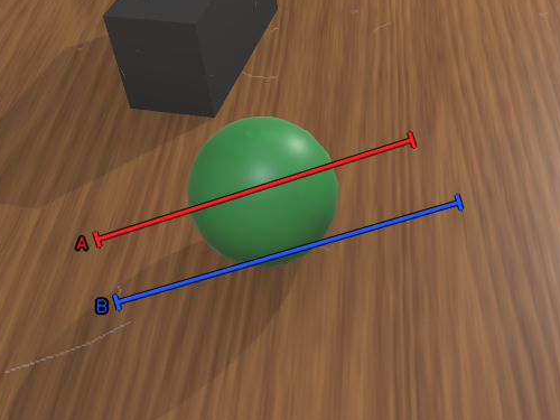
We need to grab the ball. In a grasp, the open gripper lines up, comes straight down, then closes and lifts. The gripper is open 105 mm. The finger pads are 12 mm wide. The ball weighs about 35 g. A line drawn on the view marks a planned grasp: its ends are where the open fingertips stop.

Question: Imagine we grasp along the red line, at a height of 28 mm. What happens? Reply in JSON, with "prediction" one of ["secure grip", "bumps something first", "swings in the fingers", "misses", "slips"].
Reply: {"prediction": "secure grip"}
